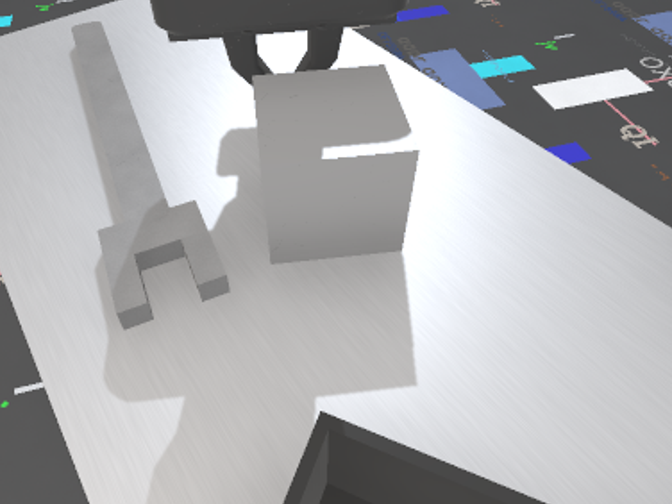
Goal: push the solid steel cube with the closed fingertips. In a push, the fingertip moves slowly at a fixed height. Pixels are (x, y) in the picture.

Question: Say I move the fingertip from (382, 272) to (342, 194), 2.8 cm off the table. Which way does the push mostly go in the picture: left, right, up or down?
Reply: up

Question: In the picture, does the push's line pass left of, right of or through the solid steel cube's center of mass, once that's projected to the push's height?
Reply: Through it

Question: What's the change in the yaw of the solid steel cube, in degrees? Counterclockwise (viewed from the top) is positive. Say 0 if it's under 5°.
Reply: 0
